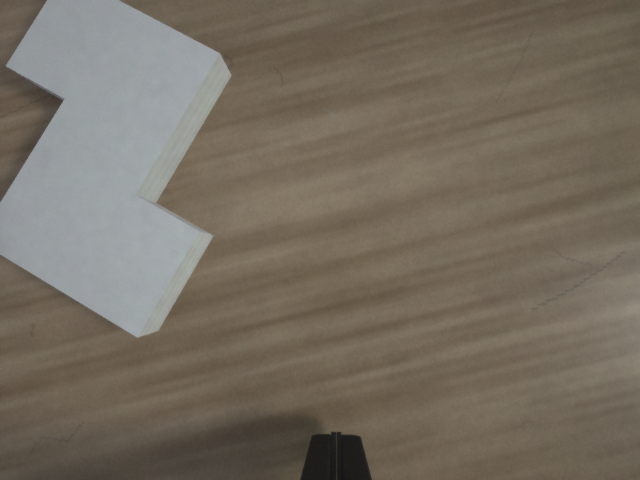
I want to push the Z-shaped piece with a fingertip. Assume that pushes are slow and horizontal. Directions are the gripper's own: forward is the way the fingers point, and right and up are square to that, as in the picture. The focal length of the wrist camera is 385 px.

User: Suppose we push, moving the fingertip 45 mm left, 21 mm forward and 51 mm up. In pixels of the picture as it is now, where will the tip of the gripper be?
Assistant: [163, 224]

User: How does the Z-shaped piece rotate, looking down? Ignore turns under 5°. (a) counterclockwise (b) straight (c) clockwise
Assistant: b

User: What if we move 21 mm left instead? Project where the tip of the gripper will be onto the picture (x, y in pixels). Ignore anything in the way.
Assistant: [251, 445]

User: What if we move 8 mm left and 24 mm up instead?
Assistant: [300, 362]

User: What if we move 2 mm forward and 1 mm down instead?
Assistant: [336, 442]
